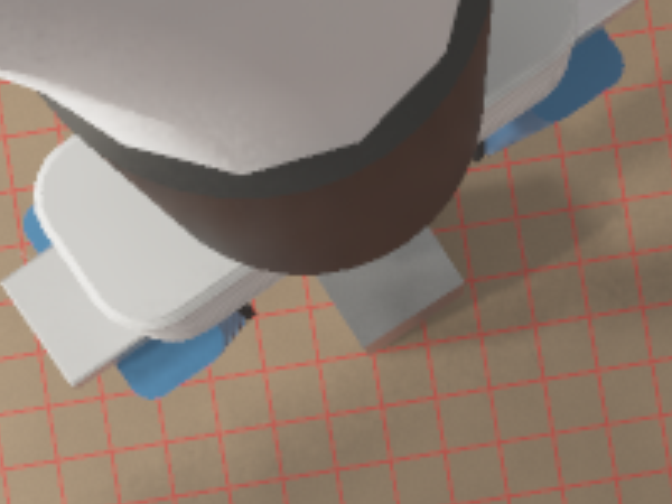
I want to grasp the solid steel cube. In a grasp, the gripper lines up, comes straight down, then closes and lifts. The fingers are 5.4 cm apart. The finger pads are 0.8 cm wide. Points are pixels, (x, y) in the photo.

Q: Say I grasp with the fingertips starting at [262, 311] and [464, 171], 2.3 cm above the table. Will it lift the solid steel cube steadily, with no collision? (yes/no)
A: yes
